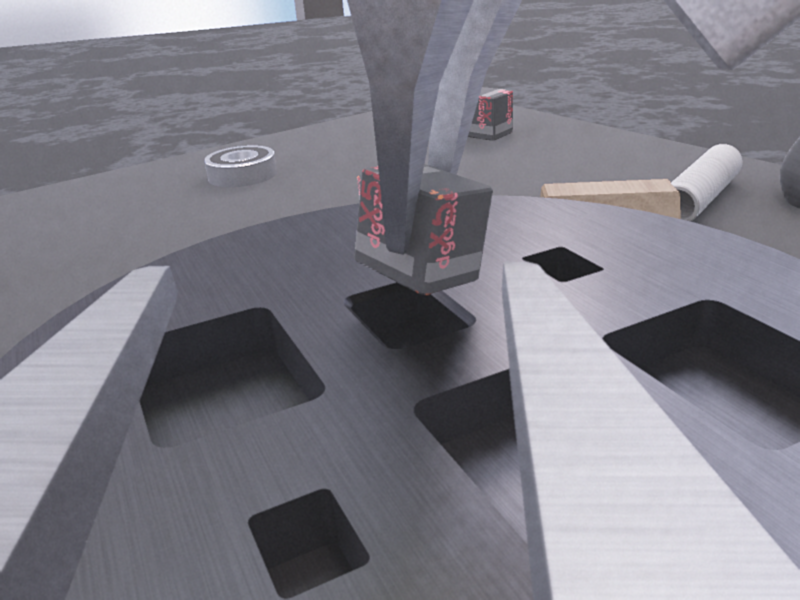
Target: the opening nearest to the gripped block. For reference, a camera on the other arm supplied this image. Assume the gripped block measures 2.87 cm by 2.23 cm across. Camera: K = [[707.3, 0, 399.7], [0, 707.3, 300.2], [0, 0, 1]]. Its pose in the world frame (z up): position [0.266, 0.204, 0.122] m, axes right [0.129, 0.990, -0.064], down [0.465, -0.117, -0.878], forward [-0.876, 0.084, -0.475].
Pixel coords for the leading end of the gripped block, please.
(415, 270)
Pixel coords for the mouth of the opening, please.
(407, 310)
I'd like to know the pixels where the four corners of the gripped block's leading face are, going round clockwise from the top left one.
(354, 260), (408, 248), (478, 280), (424, 295)
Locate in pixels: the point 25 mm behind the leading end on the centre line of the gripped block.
(426, 180)
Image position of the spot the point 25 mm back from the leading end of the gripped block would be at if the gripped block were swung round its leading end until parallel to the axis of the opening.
(410, 182)
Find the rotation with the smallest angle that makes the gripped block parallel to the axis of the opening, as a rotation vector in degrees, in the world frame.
[10, 3, 0]
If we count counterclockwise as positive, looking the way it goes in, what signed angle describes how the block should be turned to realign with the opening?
-17°
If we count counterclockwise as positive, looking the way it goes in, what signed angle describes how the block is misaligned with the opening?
17°
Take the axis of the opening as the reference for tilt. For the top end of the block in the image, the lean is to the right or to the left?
right
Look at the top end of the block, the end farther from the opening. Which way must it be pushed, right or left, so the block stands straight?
Left
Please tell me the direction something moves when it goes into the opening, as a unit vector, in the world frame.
[0.00, 0.00, -1.00]
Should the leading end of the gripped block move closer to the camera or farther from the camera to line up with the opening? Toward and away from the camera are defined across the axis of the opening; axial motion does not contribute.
closer
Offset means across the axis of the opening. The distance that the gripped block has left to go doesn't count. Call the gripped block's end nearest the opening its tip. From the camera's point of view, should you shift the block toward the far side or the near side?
The near side
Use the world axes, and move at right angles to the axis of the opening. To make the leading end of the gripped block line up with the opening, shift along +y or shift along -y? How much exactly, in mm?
-y, 3.6 mm
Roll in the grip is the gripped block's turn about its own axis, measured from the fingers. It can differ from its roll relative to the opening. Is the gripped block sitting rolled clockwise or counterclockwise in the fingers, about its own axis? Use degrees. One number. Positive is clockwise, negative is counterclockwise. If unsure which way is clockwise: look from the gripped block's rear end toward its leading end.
+26
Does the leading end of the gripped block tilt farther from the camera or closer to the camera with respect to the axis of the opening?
closer
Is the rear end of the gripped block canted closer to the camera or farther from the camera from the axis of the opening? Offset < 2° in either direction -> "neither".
farther
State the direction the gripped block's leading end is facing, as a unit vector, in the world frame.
[0.06, -0.18, -0.98]
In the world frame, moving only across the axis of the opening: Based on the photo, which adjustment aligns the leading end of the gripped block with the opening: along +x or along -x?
+x
